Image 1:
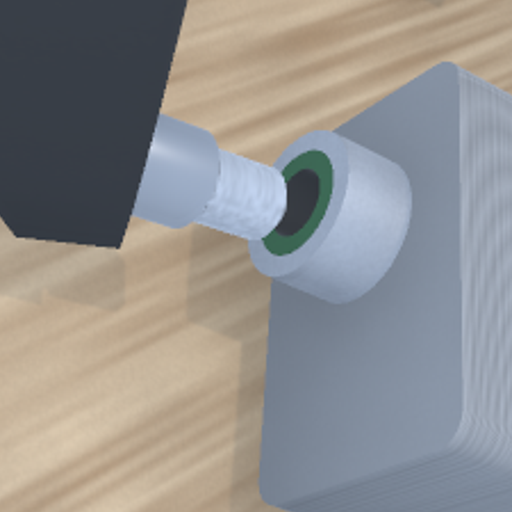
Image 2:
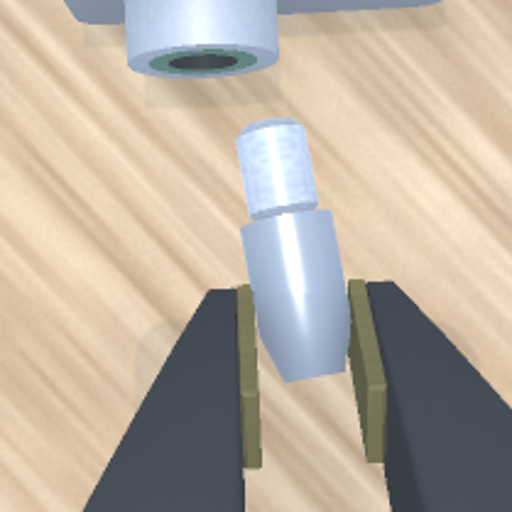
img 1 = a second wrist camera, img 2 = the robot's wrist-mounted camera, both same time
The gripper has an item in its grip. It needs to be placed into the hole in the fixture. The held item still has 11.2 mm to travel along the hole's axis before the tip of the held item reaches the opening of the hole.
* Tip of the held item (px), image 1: [269, 206]
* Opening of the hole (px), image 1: [296, 202]
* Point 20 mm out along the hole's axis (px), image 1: [183, 150]
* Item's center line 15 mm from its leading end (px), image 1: [180, 176]
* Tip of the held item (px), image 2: [268, 124]
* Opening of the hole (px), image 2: [203, 62]
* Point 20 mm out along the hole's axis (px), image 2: [209, 195]
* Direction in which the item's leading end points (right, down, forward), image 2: [-0.18, -0.98, 0.03]
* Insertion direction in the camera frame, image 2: [-0.05, -1.00, -0.02]
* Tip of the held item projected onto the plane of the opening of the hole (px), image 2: [264, 45]
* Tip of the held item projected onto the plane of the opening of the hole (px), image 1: [333, 236]
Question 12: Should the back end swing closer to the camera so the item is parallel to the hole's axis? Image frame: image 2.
No
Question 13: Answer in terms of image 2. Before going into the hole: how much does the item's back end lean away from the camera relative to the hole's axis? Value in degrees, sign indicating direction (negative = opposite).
-3
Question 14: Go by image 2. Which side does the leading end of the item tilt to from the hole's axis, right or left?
Left
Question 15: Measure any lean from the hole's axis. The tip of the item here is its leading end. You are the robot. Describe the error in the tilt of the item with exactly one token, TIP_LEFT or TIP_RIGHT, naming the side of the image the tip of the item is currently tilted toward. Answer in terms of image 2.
TIP_LEFT
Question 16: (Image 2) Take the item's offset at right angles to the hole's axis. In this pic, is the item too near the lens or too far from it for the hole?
Too near
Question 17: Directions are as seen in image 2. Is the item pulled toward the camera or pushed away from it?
pulled
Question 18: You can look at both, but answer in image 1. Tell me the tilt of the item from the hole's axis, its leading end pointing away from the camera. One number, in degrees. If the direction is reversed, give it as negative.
7
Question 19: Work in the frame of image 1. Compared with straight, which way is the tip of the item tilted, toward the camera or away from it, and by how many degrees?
Away from the camera, 7°
